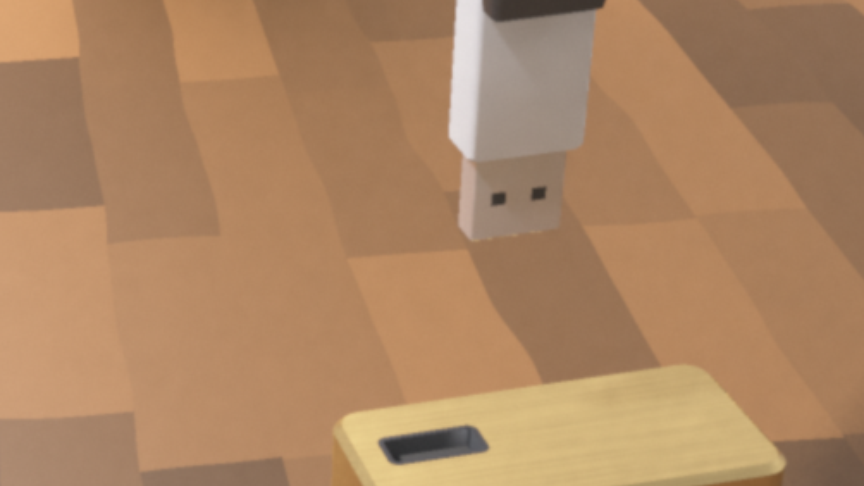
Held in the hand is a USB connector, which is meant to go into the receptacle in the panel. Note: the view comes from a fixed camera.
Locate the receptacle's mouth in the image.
(433, 445)
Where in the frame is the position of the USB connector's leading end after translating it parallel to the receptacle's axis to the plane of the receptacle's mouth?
(492, 437)
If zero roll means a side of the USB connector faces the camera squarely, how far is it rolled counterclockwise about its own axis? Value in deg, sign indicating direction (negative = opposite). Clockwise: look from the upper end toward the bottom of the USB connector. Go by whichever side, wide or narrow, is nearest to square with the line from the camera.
24
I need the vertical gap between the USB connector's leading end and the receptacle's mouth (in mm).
32.6
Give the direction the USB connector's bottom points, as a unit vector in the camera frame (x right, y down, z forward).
[0.06, 0.86, 0.51]
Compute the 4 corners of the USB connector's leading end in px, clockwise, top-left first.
(457, 226), (546, 213), (560, 229), (470, 242)
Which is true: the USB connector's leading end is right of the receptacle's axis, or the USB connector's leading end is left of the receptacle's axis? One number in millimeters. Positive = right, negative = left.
7.8
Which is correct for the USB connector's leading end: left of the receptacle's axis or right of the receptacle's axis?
right
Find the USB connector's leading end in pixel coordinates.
(508, 227)
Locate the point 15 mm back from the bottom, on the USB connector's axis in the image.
(516, 121)
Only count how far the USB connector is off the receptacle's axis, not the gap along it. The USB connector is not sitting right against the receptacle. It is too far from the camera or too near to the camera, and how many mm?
Too far from the camera, by 3.0 mm.
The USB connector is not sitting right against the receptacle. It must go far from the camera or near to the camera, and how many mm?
Near to the camera, by 3.0 mm.
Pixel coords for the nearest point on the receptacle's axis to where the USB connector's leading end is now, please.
(445, 235)
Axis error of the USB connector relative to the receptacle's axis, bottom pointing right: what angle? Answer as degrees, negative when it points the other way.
0
